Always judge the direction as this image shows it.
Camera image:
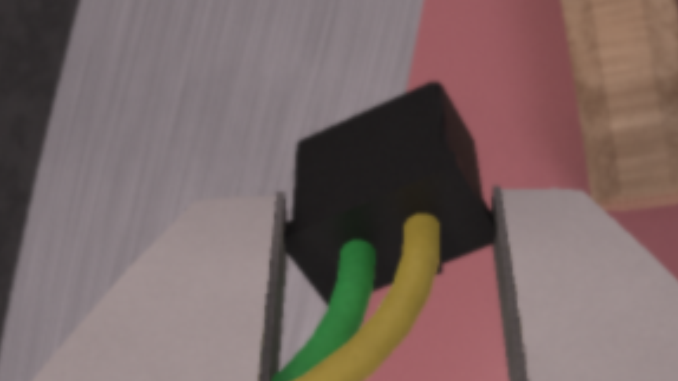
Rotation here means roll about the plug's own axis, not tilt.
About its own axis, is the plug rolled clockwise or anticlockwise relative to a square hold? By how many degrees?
26° anticlockwise

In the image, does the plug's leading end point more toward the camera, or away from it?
away

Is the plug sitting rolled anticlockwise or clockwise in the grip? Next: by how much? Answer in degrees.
26° anticlockwise
